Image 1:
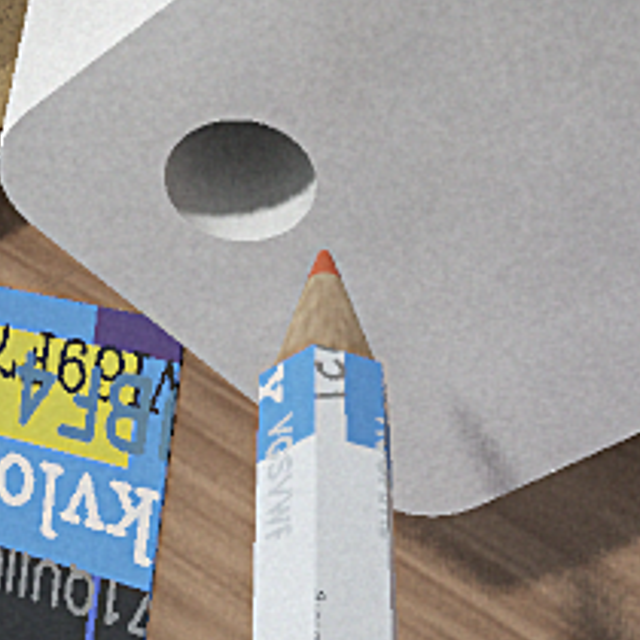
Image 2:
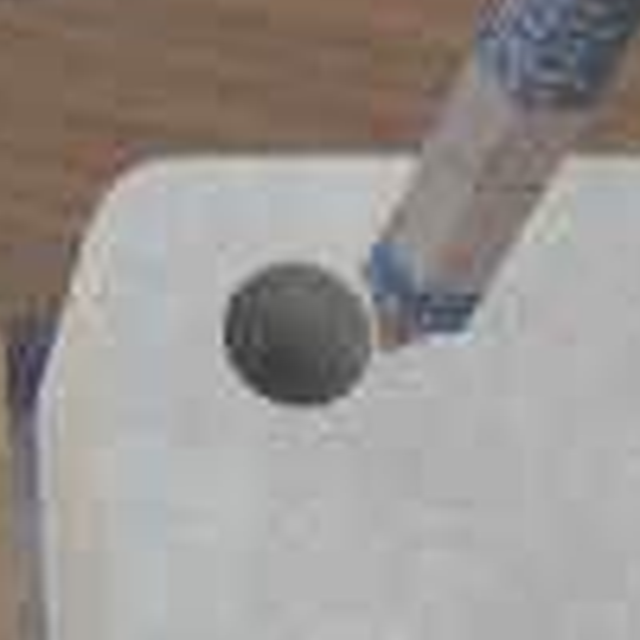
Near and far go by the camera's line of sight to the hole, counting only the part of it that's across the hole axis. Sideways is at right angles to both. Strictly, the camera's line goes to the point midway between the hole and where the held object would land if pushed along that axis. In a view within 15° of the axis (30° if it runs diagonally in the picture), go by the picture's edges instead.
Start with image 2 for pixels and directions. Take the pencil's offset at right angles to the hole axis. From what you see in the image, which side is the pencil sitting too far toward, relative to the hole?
The right
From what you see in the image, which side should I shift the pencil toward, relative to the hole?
The left
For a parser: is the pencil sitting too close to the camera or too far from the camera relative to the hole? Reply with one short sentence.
It is too close to the camera.
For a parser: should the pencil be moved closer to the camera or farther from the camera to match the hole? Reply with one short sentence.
It should be moved farther from the camera.
